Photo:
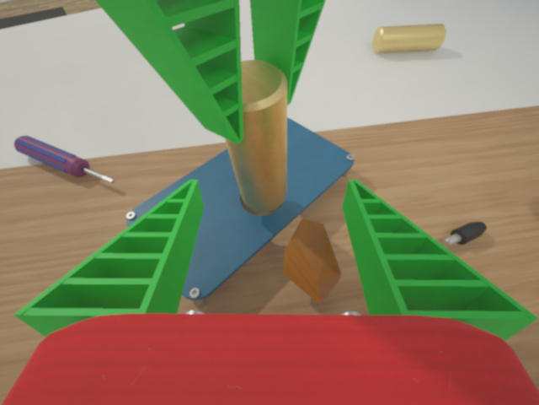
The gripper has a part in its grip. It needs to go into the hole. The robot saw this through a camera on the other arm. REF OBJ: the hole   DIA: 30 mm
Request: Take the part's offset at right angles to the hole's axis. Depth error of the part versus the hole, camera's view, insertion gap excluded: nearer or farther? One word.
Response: nearer

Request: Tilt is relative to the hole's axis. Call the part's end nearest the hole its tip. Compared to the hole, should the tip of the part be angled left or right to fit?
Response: Left.

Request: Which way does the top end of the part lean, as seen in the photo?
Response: Left

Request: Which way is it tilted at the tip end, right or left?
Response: right

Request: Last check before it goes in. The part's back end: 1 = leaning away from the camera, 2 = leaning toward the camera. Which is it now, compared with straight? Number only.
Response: 2

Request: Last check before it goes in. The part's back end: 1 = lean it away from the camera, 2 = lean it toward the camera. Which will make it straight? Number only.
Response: 1

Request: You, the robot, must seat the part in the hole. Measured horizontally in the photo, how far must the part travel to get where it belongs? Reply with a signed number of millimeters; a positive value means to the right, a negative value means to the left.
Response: -1.8 mm

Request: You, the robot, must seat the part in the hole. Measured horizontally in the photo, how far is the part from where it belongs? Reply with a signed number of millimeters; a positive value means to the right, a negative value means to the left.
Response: +1.8 mm

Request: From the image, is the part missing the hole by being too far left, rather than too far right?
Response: No
